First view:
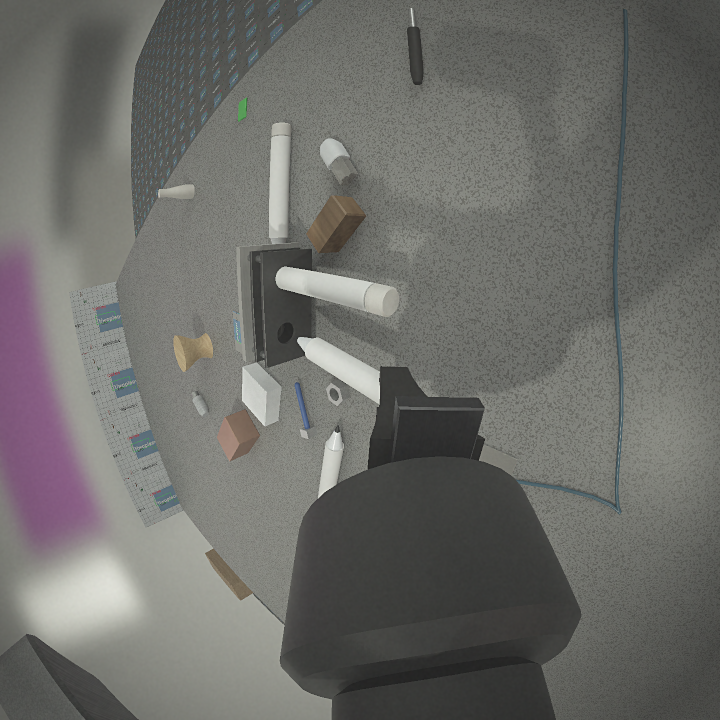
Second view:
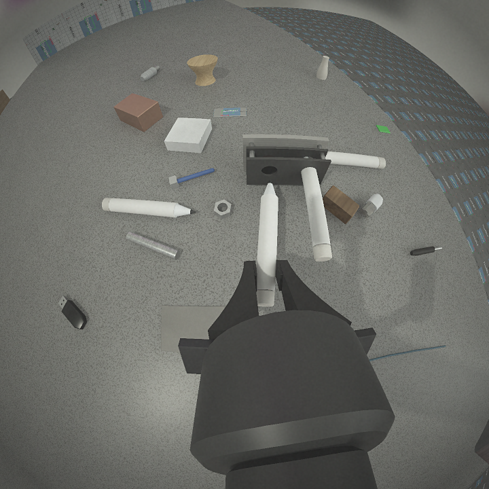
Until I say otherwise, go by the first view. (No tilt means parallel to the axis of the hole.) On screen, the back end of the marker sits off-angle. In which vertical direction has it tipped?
Down
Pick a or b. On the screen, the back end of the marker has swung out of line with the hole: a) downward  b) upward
a
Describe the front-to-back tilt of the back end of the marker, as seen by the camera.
Leaning away from the camera
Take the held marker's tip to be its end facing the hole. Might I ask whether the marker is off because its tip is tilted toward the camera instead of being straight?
Yes
